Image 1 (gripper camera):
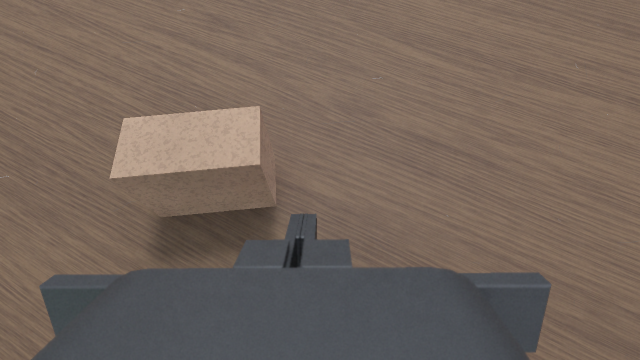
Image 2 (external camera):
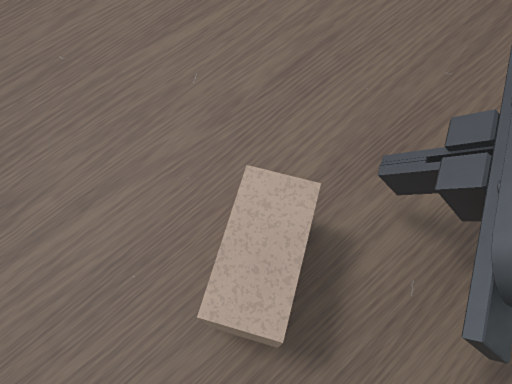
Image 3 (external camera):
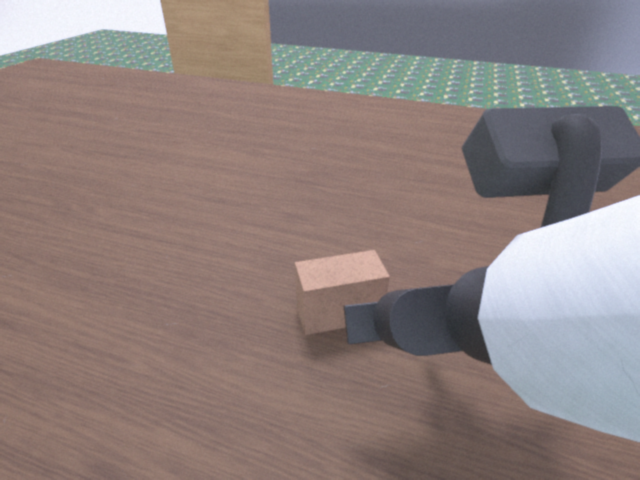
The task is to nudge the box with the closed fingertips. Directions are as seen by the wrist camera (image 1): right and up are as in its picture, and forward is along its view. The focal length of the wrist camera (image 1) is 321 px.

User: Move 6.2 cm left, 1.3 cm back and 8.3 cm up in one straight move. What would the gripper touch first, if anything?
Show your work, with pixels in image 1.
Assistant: Path of the gripper's tip: (304, 231) to (134, 13)
Height above the table: 3.6 cm to 8.8 cm
Nothing is in the way.
Answer: Nothing

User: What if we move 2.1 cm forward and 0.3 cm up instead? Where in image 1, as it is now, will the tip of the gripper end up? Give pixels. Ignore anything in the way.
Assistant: (306, 218)

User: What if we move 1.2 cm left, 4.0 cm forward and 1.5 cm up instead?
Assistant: (285, 191)
